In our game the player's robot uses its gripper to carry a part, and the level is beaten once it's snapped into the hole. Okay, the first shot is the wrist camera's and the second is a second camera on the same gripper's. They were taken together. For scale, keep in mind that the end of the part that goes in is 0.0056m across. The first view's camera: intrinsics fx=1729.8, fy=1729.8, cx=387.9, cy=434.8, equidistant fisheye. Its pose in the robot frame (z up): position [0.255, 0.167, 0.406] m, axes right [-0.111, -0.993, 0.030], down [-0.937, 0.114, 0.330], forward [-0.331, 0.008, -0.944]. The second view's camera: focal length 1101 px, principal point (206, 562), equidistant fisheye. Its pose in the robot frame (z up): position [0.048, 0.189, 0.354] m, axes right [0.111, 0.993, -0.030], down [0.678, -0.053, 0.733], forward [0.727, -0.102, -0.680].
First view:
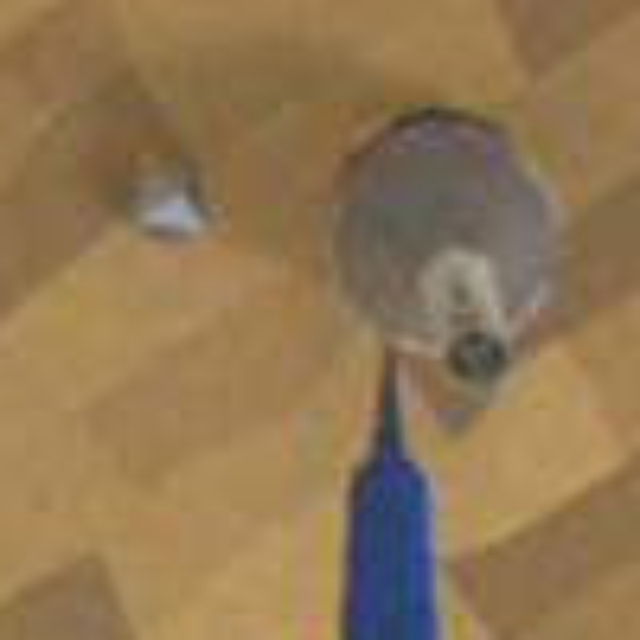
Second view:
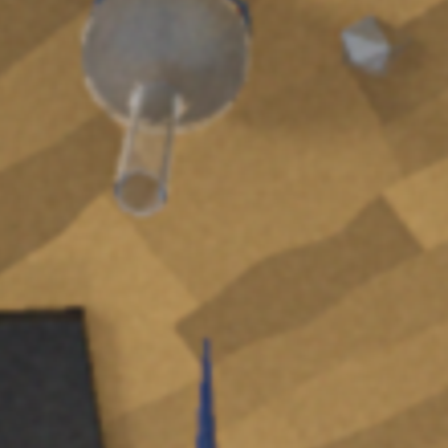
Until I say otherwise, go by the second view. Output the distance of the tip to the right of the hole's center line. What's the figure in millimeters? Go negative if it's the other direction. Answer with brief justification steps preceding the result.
Tip at (206, 340), hole at (141, 192)
Gap along the axis ≈ 40.1 mm
Pushed straight in, it lands at (211, 244)
Its miss has a component of 75.7 px right
Scale that way ≈ 4.22 px/mm
Offset = 75.7 / 4.22 = 17.9 mm
So: 17.9
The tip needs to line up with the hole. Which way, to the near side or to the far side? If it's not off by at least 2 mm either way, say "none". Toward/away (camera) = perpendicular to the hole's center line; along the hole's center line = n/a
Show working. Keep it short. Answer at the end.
The second view: tip at (206, 340), hole at (141, 192)
The first view: tip at (388, 346), hole at (477, 359)
Let g be the gap along the axis, d the offset away from the second view's camera, and s the offset to the right in the second view
s ≈ 17.9 mm
In the second view it looks 28.7 mm out along the axis: 0.48 g + 0.88 d - 0.06 s = 28.7
In the first view it looks -5.3 mm out along the axis: 0.3 g - 0.89 d - 0.36 s = -5.3
Solving: g = 39.8 mm, d = 12.1 mm
So: near side
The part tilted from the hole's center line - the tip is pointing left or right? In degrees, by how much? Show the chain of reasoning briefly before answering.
Tip at (206, 340)
30 mm back along its center line: (206, 428)
If it were straight, that would be at (201, 431)
The difference has a component of 4.3 px right
At about 5.23 px/mm, that's 4.3 / 5.23 = 0.8 mm
Its back end leans asin(0.8 / 30) = 2° that way, so its tip points left
So: 2 deg left
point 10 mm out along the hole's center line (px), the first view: (482, 377)
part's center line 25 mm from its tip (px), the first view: (388, 404)
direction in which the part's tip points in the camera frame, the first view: [0.00, -0.35, 0.94]
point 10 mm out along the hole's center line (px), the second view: (137, 213)
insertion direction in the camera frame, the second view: [0.03, -0.73, 0.68]
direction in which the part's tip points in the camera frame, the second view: [0.00, -0.72, 0.70]
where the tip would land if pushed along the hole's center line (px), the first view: (381, 279)
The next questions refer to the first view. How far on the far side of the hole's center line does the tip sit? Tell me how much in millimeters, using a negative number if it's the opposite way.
-17.1
